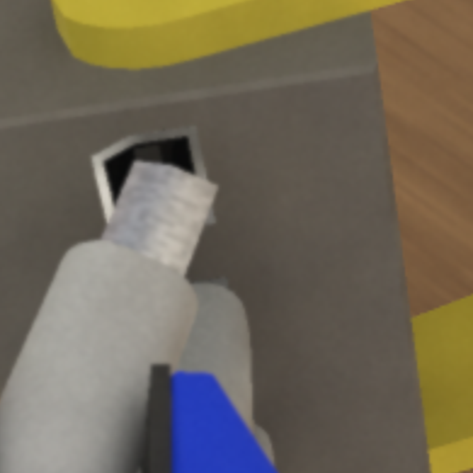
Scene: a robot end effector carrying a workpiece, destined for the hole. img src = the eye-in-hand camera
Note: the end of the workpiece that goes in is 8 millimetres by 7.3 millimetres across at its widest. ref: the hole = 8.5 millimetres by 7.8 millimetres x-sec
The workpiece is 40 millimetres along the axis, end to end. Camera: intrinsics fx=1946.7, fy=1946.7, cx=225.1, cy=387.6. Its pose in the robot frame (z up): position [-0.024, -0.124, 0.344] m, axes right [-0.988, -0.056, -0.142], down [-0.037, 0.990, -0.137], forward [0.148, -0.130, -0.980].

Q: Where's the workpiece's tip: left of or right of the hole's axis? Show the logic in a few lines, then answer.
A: Tip at (165, 198), hole at (152, 182)
Gap along the axis ≈ 3.3 mm
Pushed straight in, it lands at (165, 177)
Its miss has a component of 13.2 px right
Scale that way ≈ 11.46 px/mm
Offset = 13.2 / 11.46 = 1.2 mm
Final answer: Right

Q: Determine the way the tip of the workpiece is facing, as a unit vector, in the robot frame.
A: [-0.12, -0.80, -0.58]

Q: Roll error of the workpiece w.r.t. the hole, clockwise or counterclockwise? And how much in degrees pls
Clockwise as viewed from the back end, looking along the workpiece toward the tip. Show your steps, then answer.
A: Across its tip, its midline runs from (126, 181) to (204, 215)
Matched to the hole, that would run from (125, 197) to (205, 199)
So it's rolled about 30° clockwise
Final answer: Clockwise, 30°

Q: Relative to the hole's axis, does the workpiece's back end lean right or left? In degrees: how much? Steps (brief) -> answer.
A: Tip at (165, 198)
30 mm back along its center line: (60, 454)
If it were straight, that would be at (160, 421)
The difference has a component of 99.5 px left
At about 13.39 px/mm, that's 99.5 / 13.39 = 7.4 mm
Its back end leans asin(7.4 / 30) = 14° that way, so its tip points right
Final answer: Left, 14°

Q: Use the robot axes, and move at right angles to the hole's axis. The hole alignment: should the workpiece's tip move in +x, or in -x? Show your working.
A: Move right ≈ -1.1 mm, along [-0.98, -0.03, -0.18]
Move away from the camera ≈ 0.6 mm, along [0.11, 0.69, -0.71]
x: -1.1 × -0.98 + 0.6 × 0.11 = 1.1 mm
Final answer: +x

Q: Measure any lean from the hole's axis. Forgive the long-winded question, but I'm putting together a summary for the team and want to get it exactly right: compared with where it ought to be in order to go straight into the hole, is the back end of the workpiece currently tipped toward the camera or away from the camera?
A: Away

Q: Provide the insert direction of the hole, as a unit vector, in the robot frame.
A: [0.15, -0.72, -0.68]
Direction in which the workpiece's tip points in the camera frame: [0.24, -0.71, 0.66]
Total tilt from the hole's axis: 17°
